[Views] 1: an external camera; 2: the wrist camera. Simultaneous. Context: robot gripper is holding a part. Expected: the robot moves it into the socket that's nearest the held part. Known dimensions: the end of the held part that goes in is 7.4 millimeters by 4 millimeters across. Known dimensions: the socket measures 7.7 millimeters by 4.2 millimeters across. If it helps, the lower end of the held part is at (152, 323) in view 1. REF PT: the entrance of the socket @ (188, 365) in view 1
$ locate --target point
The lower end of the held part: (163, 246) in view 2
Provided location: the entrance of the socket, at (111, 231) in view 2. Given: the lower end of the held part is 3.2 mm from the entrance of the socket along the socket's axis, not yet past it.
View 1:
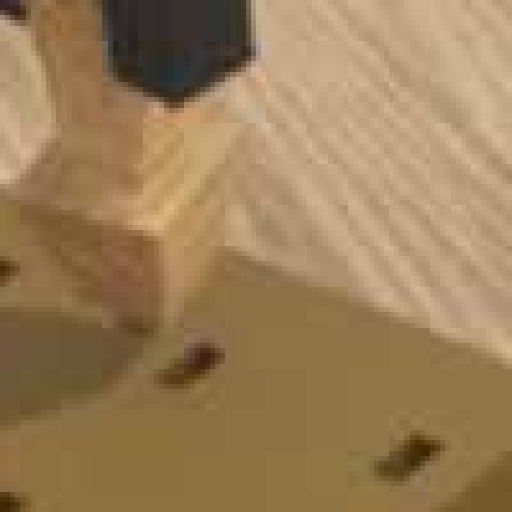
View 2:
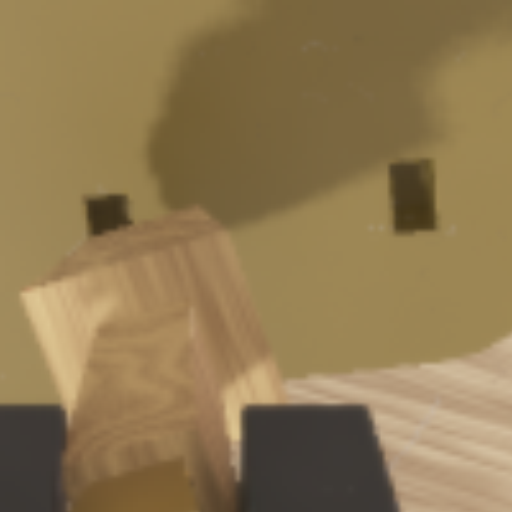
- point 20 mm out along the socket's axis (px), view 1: (166, 206)
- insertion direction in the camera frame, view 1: [0.08, 0.84, 0.54]
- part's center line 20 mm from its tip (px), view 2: (160, 348)
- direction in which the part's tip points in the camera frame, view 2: [0.02, -0.29, 0.96]
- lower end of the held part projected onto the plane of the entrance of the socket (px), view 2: (162, 229)
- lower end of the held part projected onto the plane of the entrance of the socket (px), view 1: (156, 348)

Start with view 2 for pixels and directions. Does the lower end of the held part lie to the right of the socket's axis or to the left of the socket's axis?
right

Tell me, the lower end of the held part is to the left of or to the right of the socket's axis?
right

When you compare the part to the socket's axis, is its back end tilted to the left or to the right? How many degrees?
left, 3°

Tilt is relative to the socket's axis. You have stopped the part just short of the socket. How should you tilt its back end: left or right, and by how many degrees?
Right, 3°

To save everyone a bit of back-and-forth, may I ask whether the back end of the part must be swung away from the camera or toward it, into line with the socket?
Away

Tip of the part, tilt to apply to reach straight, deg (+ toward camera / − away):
3°

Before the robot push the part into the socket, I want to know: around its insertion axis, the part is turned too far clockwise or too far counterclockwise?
Too far counterclockwise

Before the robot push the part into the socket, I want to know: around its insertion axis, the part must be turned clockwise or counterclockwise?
Clockwise
